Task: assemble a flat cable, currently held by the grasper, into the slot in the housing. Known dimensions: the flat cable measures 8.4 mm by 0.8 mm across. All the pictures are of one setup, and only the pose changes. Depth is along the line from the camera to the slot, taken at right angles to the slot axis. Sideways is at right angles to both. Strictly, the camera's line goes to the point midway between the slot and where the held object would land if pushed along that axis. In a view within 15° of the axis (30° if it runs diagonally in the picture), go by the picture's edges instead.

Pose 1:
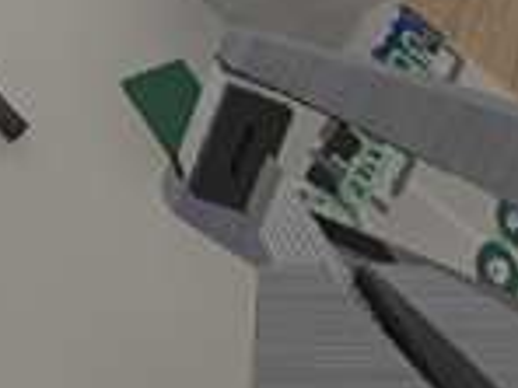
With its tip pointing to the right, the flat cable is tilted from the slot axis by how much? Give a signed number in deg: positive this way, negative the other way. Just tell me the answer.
0

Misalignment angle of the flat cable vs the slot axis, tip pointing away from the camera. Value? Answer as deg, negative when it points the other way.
0

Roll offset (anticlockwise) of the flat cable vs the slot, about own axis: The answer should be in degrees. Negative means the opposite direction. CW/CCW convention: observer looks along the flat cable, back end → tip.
0

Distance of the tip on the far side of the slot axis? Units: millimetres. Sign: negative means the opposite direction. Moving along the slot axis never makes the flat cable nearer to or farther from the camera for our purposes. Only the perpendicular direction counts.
0

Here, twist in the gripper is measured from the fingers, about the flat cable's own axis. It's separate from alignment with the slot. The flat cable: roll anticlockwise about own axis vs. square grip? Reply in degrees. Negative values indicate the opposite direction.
-19

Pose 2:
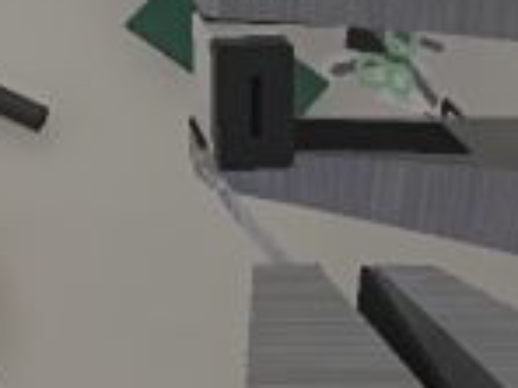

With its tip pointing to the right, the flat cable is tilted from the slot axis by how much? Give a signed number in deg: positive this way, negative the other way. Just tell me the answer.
-7

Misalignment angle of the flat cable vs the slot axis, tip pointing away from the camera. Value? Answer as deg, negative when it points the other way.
1

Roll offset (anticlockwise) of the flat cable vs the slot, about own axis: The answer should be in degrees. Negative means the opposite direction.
27

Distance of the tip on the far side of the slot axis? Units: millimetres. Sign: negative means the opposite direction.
5

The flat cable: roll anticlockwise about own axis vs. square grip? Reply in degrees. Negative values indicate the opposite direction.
31

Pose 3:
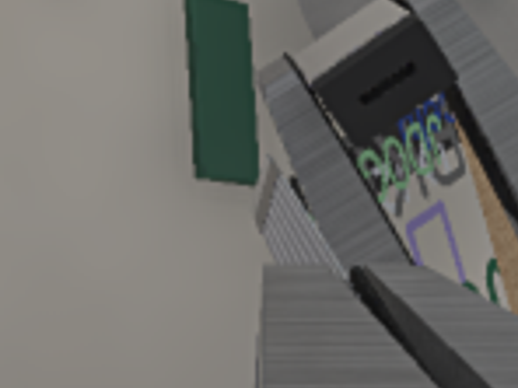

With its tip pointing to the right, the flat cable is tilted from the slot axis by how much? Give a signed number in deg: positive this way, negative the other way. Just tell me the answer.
-2

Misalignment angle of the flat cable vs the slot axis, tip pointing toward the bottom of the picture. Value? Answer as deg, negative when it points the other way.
2

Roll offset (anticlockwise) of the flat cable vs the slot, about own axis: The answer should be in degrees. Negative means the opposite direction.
40

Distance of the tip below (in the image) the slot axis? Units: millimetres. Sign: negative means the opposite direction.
14

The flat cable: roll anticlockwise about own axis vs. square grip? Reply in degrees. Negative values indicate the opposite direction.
-12

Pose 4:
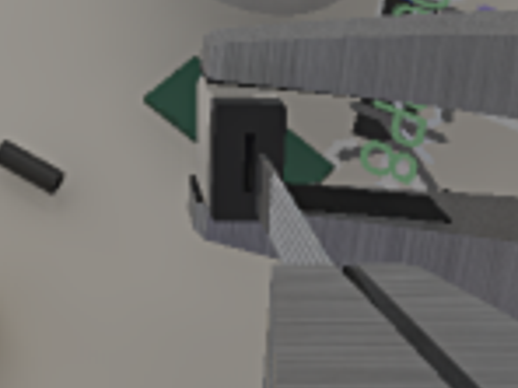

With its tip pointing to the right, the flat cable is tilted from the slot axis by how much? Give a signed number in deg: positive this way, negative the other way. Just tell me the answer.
0

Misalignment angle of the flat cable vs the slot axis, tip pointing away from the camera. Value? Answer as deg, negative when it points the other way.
0

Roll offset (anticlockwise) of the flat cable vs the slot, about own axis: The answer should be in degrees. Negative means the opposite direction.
0

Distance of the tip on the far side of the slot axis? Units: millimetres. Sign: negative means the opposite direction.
0

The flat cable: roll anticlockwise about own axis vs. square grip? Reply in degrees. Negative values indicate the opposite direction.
0

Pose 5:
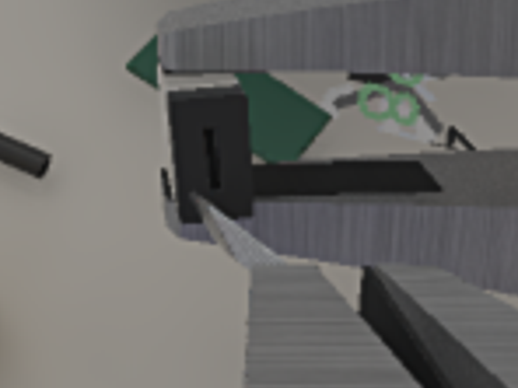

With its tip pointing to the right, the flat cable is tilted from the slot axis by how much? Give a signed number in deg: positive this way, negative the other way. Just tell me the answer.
-11

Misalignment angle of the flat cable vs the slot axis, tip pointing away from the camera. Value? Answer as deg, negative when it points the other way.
6

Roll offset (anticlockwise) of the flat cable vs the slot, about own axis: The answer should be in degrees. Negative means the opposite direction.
23

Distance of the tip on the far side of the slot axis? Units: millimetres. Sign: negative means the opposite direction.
7

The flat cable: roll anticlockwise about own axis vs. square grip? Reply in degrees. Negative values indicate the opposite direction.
30

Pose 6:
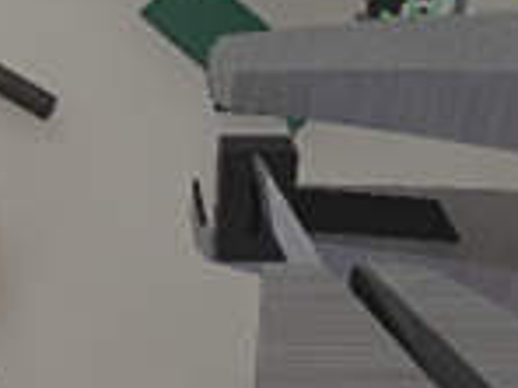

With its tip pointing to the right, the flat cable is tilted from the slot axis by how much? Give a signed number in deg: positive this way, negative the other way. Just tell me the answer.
-3

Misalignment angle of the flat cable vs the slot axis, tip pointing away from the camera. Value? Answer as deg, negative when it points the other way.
11

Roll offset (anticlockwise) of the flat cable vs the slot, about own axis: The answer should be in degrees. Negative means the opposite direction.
12

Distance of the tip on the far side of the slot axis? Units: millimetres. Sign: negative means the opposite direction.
-4

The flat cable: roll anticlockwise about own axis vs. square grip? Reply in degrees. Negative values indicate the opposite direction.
12

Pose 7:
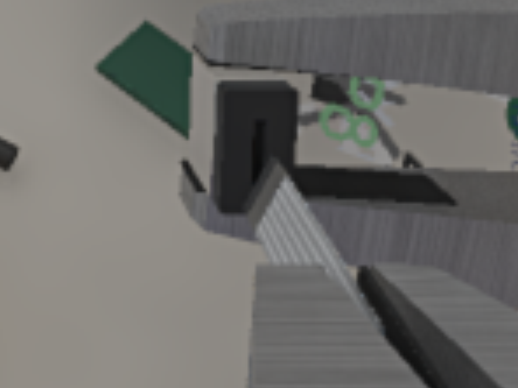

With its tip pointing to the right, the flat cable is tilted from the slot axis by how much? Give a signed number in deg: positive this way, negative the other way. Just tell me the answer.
5

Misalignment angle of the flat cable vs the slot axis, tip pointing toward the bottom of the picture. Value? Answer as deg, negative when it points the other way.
3

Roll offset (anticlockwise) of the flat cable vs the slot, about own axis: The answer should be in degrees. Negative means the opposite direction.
-26

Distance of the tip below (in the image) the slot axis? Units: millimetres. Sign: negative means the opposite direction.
4

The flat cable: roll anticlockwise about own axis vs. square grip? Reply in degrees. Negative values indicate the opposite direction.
-26

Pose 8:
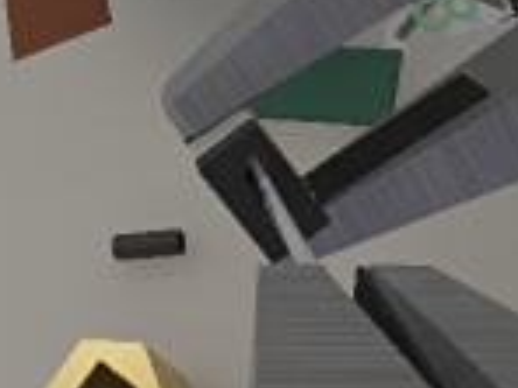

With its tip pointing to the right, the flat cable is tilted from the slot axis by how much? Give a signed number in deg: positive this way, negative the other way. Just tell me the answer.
0

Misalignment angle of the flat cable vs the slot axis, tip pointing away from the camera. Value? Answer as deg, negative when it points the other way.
0

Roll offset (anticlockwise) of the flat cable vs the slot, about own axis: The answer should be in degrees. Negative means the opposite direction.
-18

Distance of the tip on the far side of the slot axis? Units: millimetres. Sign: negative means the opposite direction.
-2

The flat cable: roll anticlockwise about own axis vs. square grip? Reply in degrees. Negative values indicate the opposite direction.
21
